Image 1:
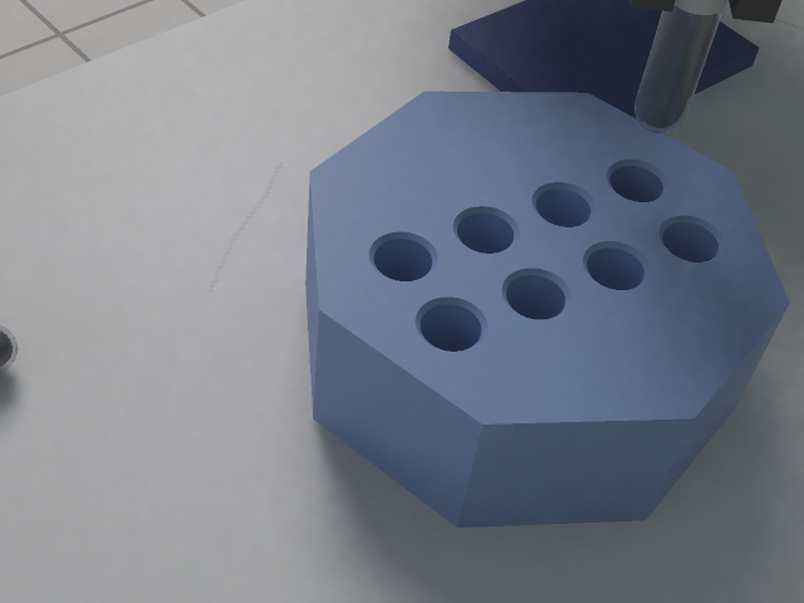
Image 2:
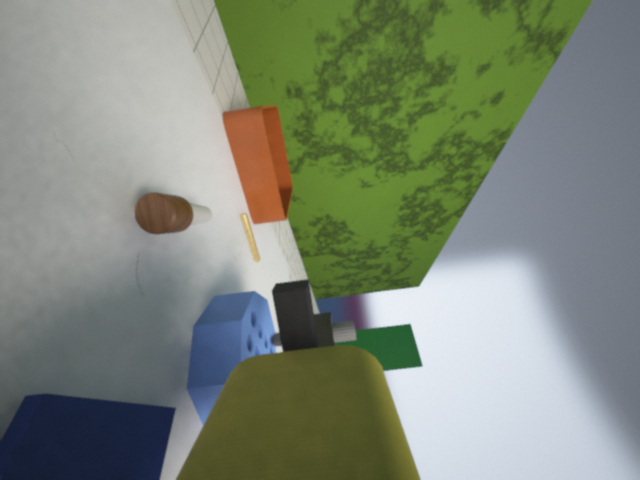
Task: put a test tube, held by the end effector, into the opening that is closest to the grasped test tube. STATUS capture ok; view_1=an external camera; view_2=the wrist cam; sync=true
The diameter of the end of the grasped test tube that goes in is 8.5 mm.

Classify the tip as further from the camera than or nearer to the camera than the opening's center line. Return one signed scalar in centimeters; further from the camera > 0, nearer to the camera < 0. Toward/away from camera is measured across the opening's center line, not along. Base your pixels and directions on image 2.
0.0

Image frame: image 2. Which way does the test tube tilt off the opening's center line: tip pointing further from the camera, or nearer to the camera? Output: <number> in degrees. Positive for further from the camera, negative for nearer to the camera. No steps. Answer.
0
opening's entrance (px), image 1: (637, 180)
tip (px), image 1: (654, 127)
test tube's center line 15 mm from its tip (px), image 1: (679, 51)
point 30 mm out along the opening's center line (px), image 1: (685, 33)
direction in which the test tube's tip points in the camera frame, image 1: [-0.08, 0.66, 0.74]
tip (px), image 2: (269, 340)
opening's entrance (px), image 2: (250, 342)
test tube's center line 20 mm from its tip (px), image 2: (303, 336)
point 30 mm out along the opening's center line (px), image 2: (300, 336)
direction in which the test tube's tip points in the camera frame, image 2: [-0.99, 0.13, 0.03]
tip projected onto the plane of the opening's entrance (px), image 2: (250, 342)
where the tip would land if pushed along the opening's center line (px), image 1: (637, 179)

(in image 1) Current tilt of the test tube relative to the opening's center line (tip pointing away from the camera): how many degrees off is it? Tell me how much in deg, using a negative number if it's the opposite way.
0
